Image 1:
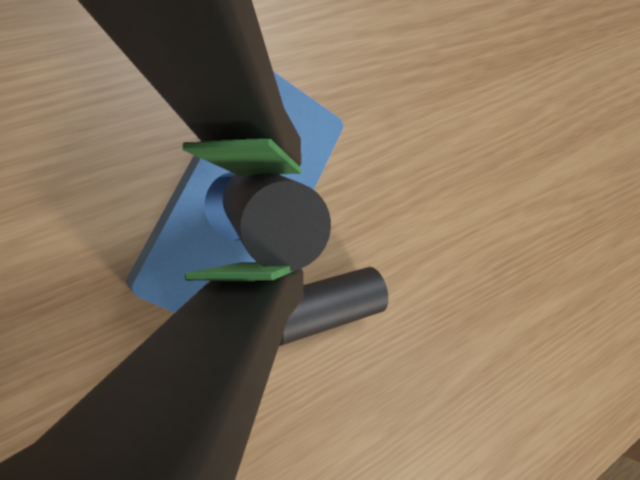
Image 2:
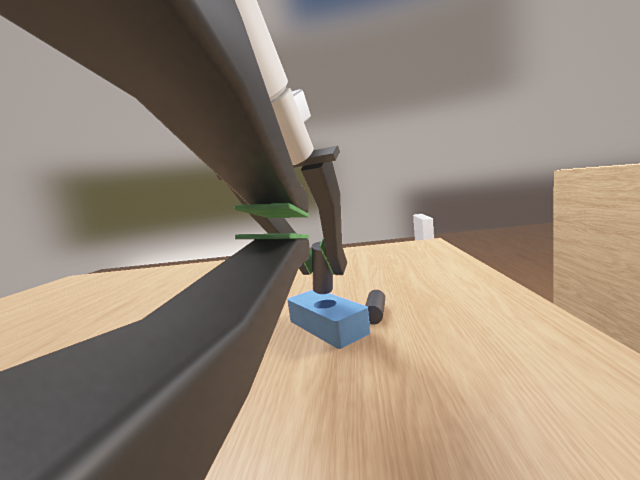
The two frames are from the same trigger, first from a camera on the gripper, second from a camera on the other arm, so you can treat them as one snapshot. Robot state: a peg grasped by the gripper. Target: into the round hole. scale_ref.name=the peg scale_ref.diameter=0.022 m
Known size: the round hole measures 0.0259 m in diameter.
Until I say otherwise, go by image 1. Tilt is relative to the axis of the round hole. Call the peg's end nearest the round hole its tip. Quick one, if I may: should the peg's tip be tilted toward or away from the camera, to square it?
Toward
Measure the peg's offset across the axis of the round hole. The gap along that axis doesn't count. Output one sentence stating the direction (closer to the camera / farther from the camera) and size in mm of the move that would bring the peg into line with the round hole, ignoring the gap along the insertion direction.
Move it 0.7 mm closer to the camera.
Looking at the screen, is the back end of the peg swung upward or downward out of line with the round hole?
downward
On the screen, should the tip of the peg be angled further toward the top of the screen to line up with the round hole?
No
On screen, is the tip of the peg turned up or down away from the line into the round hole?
up
